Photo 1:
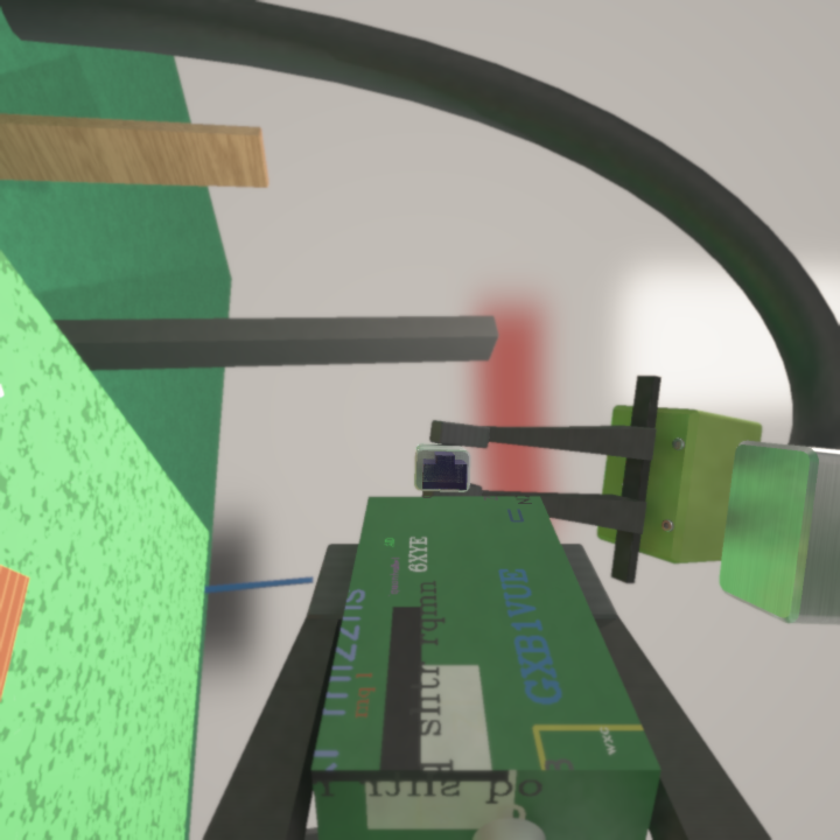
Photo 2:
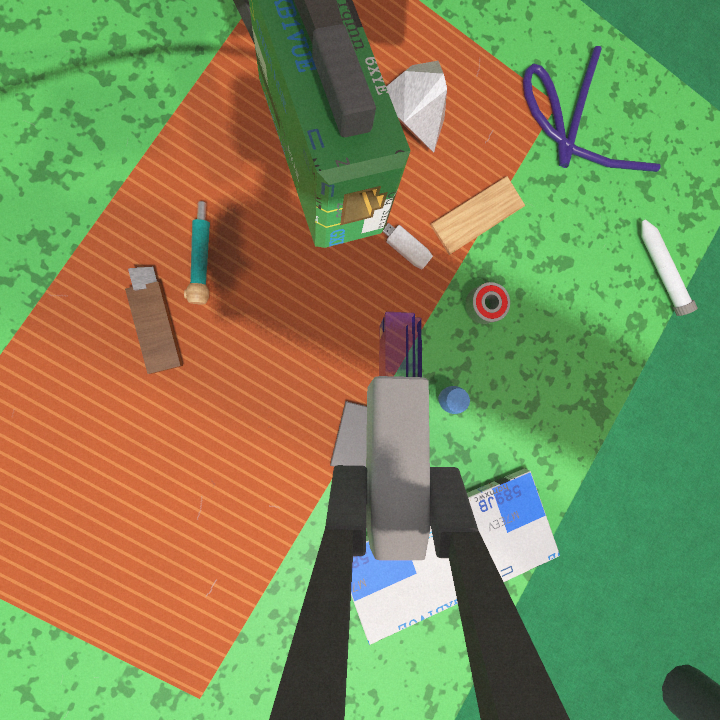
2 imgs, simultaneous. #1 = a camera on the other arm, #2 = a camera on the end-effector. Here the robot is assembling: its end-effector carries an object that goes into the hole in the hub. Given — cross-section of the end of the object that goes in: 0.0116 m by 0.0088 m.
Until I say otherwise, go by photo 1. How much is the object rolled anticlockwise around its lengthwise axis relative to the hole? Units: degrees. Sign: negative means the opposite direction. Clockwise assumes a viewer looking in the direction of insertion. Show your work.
Across its tip, its midline runs from (422, 475) to (467, 477)
Matched to the hole, that would run from (422, 476) to (467, 476)
So it's rolled about 2° anticlockwise
So: 2
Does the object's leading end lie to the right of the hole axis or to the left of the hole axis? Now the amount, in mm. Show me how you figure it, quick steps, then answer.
Tip at (444, 476), hole at (465, 537)
Gap along the axis ≈ 28.2 mm
Pushed straight in, it lands at (450, 536)
Its miss has a component of 15.6 px to the left
Scale that way ≈ 4.8 px/mm
Offset = 15.6 / 4.8 = 3.2 mm
So: Left, 3.2 mm
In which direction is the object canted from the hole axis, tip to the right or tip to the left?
Right
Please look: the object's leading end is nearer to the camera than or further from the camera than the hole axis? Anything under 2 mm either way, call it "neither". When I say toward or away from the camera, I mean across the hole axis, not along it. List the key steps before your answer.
Photo 1: tip at (444, 476), hole at (465, 537)
Photo 2: tip at (396, 319), hole at (359, 206)
Let g be the gap along the axis, d the offset away from photo 1's camera, and s the offset to the right in photo 1
s ≈ -3.2 mm
In photo 1 it looks 15.8 mm out along the axis: 0.54 g - 0.84 d - 0.02 s = 15.8
In photo 2 it looks 26.6 mm out along the axis: 0.89 g - 0.18 d - 0.42 s = 26.6
Solving: g = 28.3 mm, d = -0.6 mm
So: neither
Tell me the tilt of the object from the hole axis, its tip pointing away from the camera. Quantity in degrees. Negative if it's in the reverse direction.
-19
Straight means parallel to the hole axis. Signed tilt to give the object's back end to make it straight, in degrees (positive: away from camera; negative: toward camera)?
-19°
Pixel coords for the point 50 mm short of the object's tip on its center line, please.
(438, 460)
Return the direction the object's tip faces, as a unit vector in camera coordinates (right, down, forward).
[0.00, 0.00, -1.00]
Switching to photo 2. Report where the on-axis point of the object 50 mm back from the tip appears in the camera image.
(396, 544)
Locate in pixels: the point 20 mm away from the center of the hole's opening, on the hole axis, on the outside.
(386, 282)
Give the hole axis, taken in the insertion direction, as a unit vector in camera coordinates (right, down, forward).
[-0.32, -0.94, 0.16]
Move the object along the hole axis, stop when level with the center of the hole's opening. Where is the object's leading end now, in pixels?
(358, 213)
